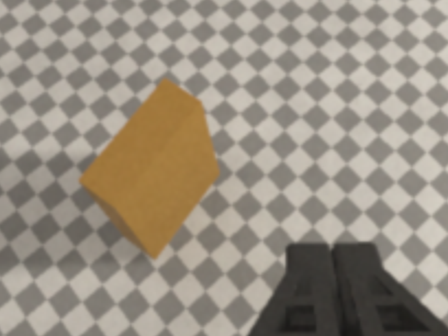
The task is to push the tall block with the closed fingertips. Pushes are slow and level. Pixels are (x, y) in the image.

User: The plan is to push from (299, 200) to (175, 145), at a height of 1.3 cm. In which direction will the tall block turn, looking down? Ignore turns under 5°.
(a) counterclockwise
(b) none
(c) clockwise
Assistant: a
